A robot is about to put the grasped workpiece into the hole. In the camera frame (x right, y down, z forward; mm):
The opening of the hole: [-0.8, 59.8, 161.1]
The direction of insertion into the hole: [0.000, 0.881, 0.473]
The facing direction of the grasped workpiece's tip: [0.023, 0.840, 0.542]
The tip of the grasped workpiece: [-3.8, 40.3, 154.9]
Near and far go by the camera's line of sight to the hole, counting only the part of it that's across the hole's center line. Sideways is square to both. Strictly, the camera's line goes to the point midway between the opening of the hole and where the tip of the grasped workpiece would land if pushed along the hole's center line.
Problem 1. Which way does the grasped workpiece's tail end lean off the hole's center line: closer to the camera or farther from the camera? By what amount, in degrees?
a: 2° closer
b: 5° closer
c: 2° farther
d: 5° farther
b
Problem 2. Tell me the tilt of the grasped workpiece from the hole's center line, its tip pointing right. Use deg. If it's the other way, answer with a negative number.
1
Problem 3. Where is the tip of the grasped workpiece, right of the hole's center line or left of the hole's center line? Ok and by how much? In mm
2.9 mm left
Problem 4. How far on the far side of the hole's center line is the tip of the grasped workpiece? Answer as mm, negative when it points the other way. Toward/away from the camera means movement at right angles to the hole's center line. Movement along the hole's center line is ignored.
3.8
